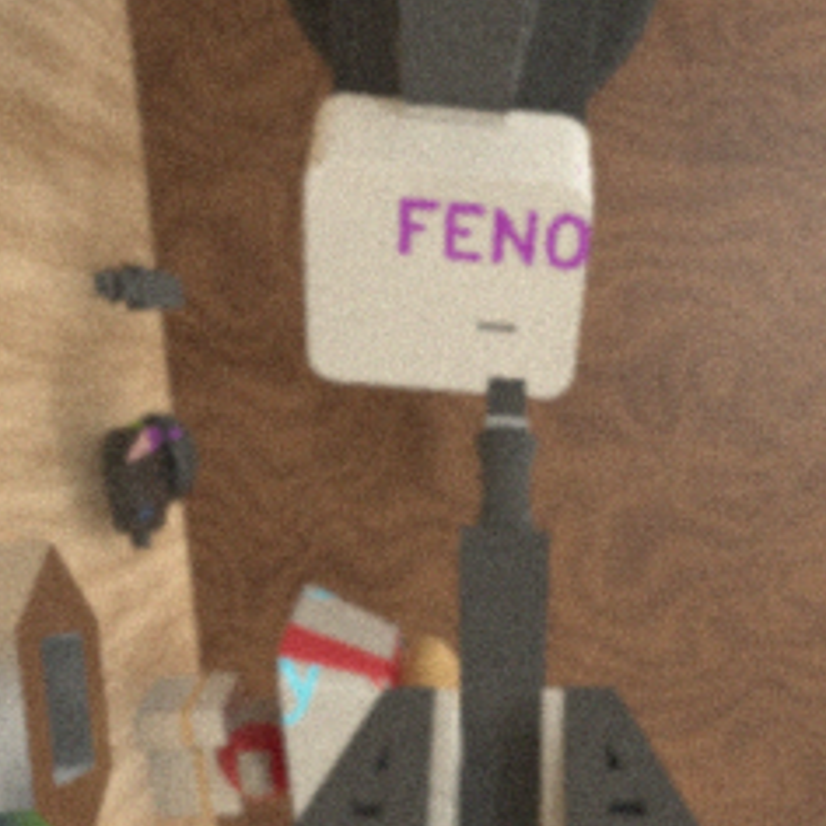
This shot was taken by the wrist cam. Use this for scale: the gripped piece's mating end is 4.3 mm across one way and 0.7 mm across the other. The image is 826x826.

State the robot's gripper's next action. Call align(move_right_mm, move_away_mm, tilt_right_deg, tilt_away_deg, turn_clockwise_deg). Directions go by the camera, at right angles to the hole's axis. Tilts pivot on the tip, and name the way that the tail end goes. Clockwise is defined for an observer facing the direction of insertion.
align(-1.4, 2.2, 0, 0, 1)
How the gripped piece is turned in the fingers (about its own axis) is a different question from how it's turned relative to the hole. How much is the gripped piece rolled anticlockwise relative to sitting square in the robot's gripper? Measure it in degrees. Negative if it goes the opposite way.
-5
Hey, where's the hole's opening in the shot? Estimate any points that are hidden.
[496, 327]
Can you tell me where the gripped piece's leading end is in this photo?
[507, 379]
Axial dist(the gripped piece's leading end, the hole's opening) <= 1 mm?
No
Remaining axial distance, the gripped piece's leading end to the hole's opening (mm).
14.2 mm
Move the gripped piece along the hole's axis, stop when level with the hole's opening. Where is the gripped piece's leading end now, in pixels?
[508, 310]
